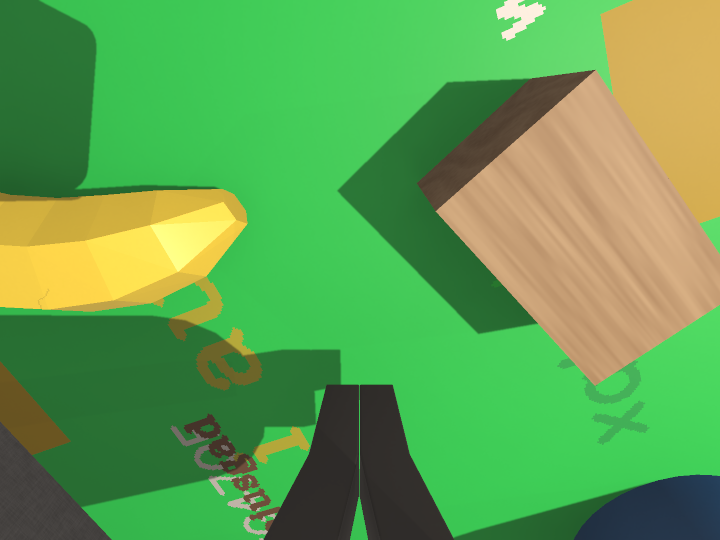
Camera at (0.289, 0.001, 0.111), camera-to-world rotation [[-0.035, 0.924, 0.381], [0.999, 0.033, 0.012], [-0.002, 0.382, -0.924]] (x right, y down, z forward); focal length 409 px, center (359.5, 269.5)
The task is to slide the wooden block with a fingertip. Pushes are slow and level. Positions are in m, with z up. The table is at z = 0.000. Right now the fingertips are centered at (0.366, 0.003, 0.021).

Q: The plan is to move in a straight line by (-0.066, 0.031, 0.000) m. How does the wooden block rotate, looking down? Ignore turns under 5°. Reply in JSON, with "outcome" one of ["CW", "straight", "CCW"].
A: {"outcome": "CW"}

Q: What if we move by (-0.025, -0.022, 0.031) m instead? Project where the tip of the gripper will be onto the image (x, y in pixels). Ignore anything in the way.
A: (240, 408)

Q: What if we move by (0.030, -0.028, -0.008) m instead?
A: (267, 460)
